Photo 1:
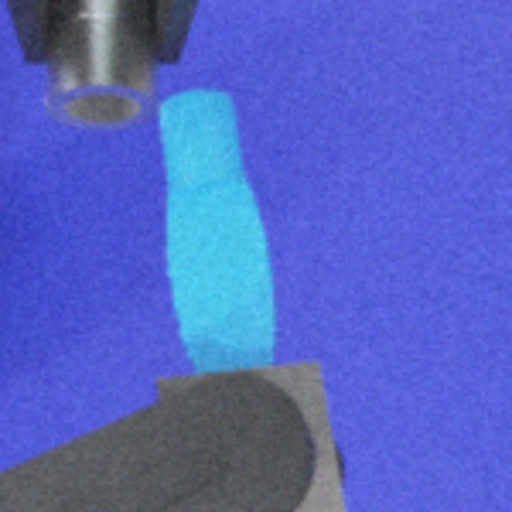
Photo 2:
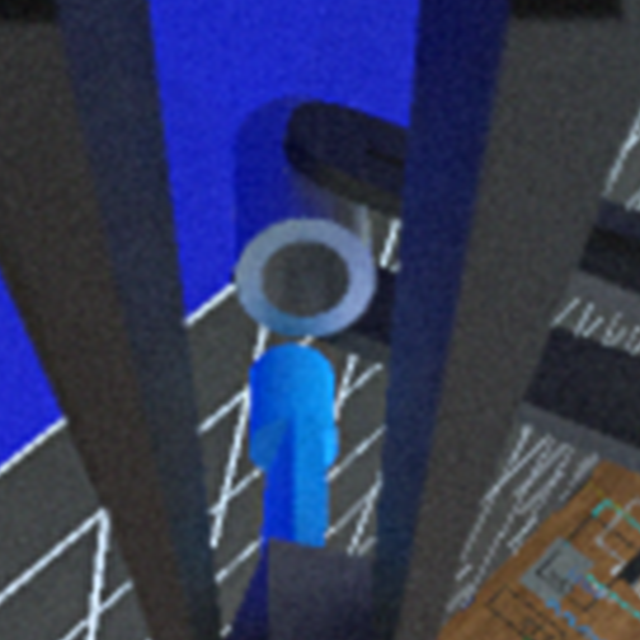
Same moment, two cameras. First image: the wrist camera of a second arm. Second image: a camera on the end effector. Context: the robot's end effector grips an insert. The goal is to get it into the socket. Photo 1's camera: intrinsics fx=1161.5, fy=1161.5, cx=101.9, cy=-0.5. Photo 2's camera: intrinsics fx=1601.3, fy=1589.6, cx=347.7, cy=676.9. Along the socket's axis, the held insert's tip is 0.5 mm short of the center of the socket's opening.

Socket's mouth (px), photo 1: x=102, y=108
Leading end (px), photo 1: x=195, y=104
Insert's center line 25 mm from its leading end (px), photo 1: x=226, y=320
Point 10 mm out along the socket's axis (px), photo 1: x=102, y=189
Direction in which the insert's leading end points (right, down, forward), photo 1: [-0.09, -0.87, 0.48]
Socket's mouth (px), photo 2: x=305, y=279
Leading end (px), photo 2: x=291, y=374
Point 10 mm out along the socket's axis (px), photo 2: x=310, y=340
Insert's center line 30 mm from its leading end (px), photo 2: x=295, y=597
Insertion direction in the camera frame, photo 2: [-0.06, -0.74, 0.67]
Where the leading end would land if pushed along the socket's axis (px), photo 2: x=291, y=371
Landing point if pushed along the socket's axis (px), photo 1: x=195, y=100
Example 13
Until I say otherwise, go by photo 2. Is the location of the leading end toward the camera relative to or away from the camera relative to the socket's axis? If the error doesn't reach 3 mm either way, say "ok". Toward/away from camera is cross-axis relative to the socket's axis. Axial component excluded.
Away
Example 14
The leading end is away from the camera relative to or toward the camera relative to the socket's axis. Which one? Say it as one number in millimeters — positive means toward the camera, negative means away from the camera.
-10.9
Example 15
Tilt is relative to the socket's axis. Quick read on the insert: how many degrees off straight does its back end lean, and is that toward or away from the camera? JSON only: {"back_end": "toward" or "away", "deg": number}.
{"back_end": "away", "deg": 5}
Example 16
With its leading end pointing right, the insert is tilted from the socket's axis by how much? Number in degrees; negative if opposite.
2
